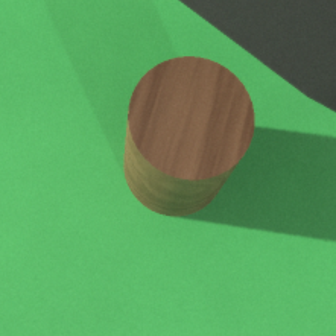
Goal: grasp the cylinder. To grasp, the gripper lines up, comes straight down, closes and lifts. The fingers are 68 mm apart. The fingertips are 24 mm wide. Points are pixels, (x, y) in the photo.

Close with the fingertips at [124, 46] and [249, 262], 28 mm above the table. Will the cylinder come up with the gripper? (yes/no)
yes
